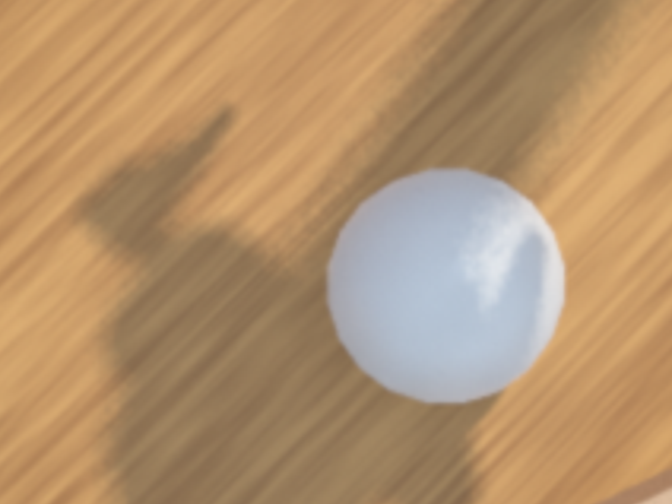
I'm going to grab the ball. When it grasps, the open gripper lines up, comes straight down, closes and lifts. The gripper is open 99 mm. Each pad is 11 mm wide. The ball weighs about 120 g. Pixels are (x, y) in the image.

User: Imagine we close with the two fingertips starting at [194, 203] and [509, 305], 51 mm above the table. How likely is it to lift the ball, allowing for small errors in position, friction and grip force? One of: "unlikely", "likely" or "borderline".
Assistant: unlikely
